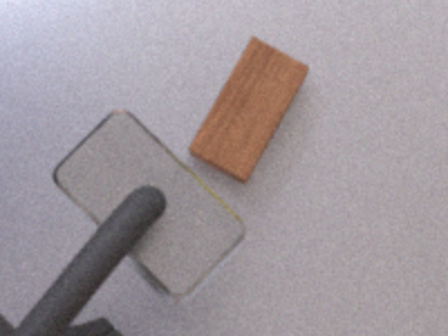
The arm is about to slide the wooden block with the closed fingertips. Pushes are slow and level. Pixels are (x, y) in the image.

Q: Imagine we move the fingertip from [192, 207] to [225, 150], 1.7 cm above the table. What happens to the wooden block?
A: It slides along with almost no turn.

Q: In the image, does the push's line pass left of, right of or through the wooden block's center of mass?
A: Through it

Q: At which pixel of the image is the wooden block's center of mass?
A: [248, 110]

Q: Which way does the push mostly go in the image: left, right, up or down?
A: up
